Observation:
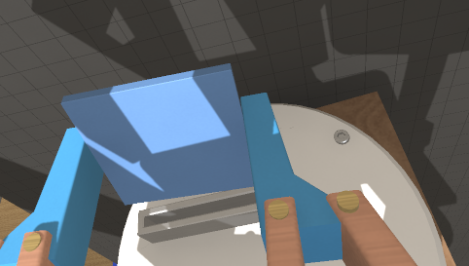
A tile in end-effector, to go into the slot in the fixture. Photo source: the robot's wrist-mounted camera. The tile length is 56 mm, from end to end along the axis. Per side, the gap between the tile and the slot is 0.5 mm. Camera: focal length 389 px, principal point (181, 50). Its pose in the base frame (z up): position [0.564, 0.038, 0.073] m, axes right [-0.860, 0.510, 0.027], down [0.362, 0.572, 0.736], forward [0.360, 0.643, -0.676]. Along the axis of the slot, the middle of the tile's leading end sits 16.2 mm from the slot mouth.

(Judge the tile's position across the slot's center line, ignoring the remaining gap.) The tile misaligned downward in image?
No
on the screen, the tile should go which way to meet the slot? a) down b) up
a
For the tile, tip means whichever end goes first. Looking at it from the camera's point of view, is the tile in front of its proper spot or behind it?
front
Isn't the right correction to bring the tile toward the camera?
No
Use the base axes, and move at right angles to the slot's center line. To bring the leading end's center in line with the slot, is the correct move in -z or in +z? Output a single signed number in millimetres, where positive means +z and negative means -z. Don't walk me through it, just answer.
0.2
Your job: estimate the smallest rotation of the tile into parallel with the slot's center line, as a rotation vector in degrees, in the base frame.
[-11, 1, 12]
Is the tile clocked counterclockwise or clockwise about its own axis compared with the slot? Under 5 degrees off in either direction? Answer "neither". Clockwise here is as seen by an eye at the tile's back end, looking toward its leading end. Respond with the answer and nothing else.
neither
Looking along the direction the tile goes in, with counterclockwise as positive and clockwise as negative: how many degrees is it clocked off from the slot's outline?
2°
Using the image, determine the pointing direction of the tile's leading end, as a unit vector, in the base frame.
[0.26, 0.95, 0.19]
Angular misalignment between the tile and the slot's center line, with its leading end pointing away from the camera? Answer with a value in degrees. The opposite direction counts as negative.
1
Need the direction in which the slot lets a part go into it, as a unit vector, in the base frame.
[0.06, 1.00, 0.00]
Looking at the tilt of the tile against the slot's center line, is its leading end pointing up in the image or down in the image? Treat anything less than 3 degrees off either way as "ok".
down
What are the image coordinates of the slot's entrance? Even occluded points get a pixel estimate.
(199, 209)
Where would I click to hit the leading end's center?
(190, 192)
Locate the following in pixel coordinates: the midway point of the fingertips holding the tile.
(169, 128)
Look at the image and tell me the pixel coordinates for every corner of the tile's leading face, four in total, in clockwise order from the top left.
(126, 197), (259, 178), (260, 186), (125, 205)
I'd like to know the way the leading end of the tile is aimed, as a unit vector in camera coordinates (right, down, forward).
[0.26, 0.77, 0.58]
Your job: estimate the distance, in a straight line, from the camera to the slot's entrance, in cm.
16.9 cm
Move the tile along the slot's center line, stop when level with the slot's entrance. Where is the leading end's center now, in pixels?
(208, 206)
